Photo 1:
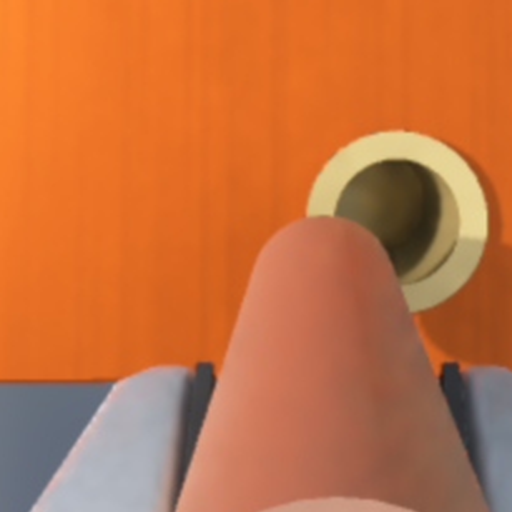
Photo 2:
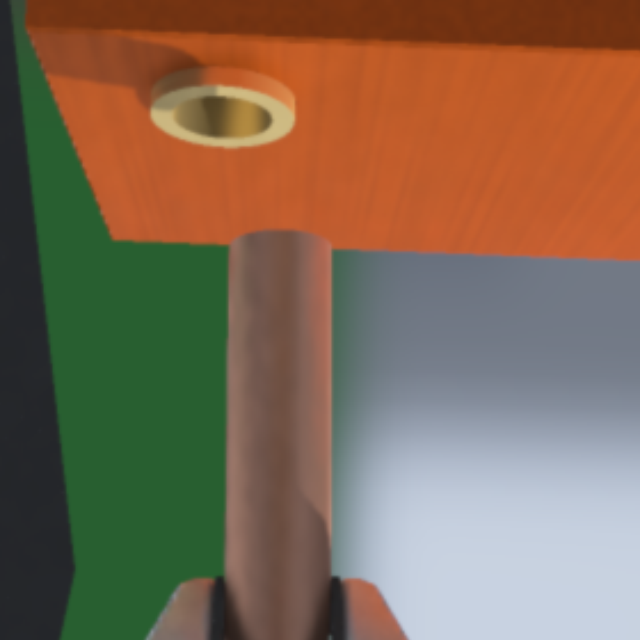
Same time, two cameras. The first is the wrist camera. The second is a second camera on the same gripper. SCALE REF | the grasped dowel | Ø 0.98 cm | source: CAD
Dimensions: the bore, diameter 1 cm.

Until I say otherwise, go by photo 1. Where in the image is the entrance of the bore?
[397, 221]
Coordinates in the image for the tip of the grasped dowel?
[323, 287]
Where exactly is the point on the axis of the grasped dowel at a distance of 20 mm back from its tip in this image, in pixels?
[325, 346]
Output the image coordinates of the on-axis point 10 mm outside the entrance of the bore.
[410, 232]
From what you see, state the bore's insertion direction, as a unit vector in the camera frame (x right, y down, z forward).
[-0.04, 0.08, 1.00]
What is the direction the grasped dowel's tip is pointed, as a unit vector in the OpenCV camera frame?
[-0.01, 0.05, 1.00]
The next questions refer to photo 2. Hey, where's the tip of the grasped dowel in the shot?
[280, 247]
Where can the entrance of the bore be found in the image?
[222, 118]
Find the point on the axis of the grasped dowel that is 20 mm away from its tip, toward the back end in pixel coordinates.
[278, 455]
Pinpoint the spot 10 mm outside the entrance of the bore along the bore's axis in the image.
[217, 216]
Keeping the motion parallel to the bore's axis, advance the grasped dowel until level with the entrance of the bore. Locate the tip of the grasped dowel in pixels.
[286, 106]
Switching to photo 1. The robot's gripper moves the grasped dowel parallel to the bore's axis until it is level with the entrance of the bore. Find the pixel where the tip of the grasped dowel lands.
[316, 264]
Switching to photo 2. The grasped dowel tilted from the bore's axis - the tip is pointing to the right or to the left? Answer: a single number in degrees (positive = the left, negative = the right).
2
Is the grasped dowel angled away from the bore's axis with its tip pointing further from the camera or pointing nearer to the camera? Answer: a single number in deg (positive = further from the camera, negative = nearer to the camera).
2
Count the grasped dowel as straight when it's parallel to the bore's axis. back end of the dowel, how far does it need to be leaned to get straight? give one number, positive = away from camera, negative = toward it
+2°
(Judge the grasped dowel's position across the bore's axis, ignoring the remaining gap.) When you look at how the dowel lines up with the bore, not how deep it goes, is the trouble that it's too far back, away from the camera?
No
